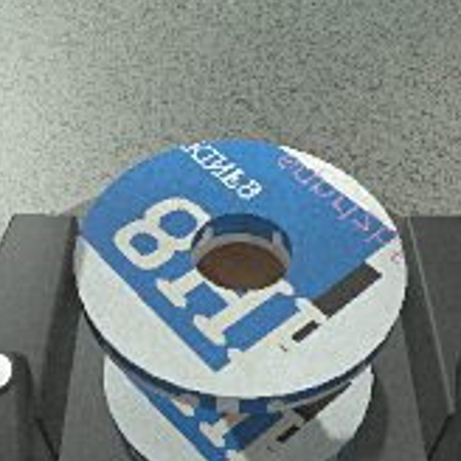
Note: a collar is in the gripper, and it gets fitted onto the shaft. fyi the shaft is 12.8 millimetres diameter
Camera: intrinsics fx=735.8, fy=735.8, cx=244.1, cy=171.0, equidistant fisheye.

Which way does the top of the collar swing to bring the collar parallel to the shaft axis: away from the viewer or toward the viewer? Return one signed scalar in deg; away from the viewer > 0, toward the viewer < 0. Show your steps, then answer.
If it were straight, the collar would be seen about 40° from end-on
It's seen about 39° from end-on
Its top leans 40 - 39 = 1° toward the viewer, so its lower end points away from the viewer
Answer: 1
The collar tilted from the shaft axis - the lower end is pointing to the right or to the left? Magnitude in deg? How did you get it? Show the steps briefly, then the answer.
Lower end at [240, 270]
10 mm back along its center line: [244, 219]
If it were straight, that would be at [241, 218]
The difference has a component of 3.6 px to the right
At about 8.16 px/mm, that's 3.6 / 8.16 = 0.4 mm
Its top leans asin(0.4 / 10) = 2° that way, so its lower end points to the left
Answer: 2° left
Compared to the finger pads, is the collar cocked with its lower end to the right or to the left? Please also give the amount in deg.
2° left
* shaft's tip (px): [240, 276]
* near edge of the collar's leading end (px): [236, 414]
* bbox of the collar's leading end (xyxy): [78, 161, 399, 414]
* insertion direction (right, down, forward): [-0.02, 0.74, 0.67]
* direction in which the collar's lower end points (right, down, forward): [-0.06, 0.73, 0.68]
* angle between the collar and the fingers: 89°
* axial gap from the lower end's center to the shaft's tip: 2.5 mm
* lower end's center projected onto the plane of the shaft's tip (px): [239, 282]
